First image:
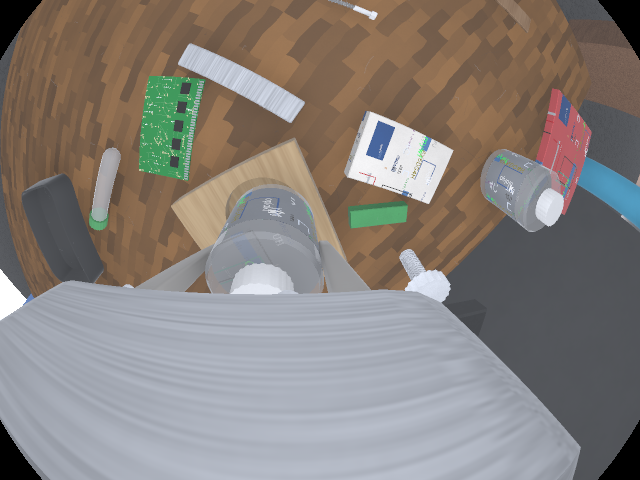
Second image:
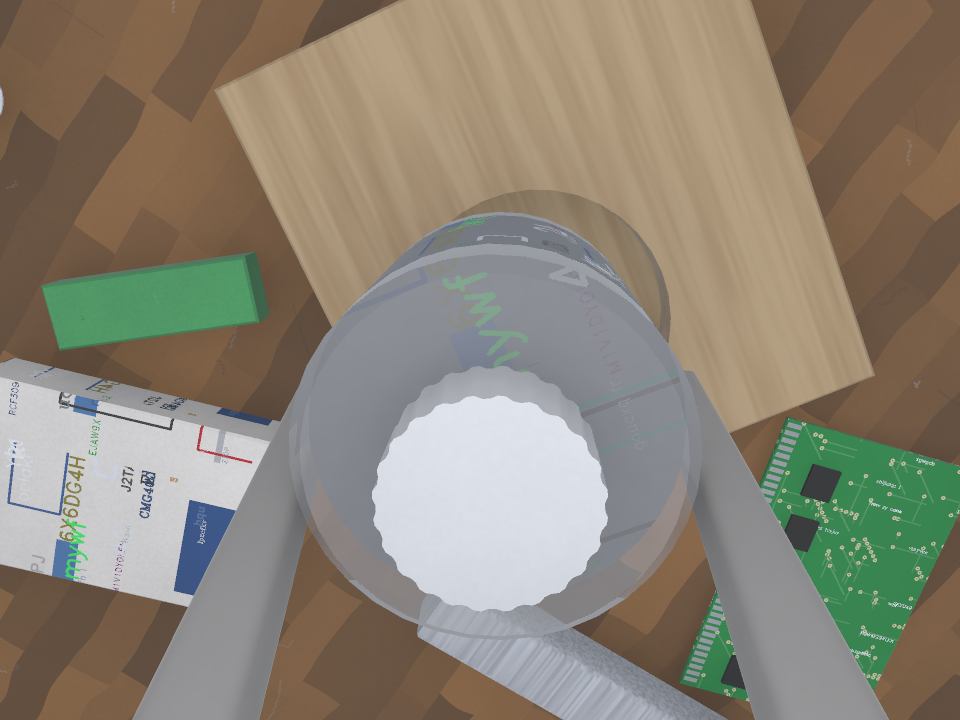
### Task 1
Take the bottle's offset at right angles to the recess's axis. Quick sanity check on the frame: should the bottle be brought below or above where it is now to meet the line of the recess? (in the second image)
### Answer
Above
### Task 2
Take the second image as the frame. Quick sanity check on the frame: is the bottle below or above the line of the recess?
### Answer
Below
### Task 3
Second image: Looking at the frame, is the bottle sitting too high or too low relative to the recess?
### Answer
Too low
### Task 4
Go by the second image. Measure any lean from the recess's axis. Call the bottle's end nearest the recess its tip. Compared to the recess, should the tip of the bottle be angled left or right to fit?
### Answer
Left.
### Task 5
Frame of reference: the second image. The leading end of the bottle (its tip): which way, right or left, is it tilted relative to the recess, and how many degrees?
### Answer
Right, 2°
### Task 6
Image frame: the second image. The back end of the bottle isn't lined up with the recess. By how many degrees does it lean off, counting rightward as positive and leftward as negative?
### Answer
-2°
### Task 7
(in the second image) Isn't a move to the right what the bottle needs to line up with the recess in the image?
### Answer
Yes
